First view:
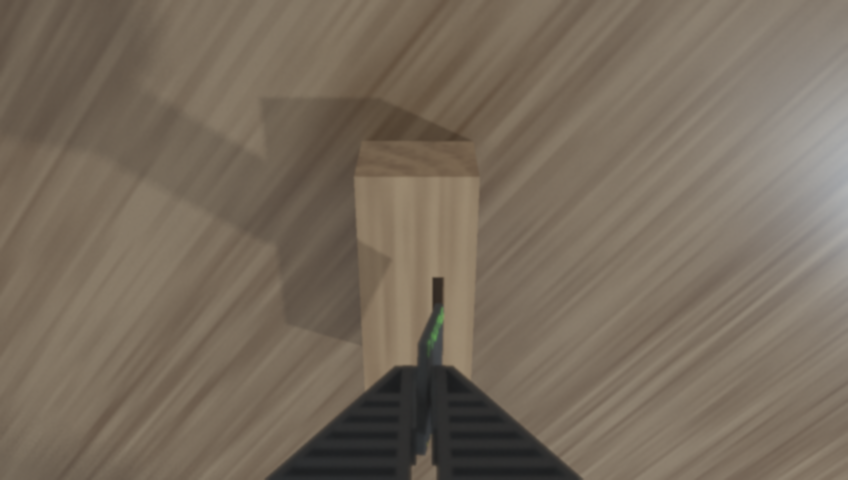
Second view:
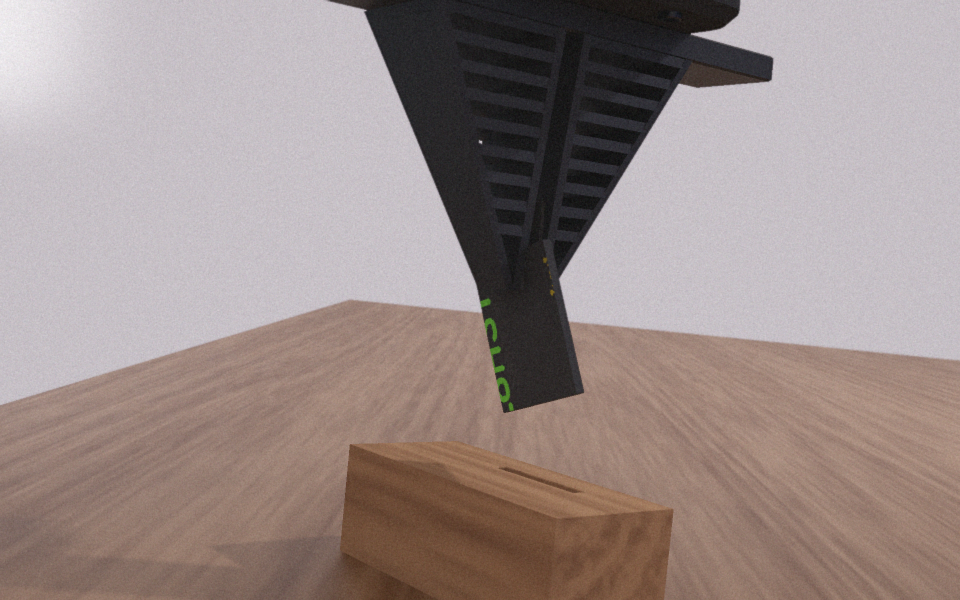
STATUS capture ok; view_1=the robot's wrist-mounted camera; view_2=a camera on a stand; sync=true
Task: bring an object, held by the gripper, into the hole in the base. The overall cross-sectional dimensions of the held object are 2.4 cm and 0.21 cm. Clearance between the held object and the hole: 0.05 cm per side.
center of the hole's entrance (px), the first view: [437, 317]
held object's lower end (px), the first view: [438, 350]
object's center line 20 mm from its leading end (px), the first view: [428, 379]
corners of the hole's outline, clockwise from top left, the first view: [432, 277], [443, 277], [442, 354], [431, 354]
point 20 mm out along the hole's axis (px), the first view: [438, 364]
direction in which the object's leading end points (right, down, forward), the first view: [0.13, -0.17, 0.98]
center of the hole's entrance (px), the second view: [537, 479]
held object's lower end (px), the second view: [542, 403]
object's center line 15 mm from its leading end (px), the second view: [527, 333]
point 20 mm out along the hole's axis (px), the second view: [547, 383]
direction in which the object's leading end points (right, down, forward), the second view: [0.21, 0.97, -0.13]
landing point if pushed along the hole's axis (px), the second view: [535, 478]
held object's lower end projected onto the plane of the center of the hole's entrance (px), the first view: [437, 314]

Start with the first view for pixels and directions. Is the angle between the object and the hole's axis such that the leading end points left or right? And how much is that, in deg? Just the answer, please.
7 degrees right

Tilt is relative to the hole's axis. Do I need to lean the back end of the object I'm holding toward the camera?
No.

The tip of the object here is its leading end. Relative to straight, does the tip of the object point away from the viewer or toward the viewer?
away

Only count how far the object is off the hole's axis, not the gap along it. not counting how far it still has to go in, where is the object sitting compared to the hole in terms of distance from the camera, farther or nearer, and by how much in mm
nearer, 0.9 mm

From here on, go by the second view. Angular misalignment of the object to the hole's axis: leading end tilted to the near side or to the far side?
near side

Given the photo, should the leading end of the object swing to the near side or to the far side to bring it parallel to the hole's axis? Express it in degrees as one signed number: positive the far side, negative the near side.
9
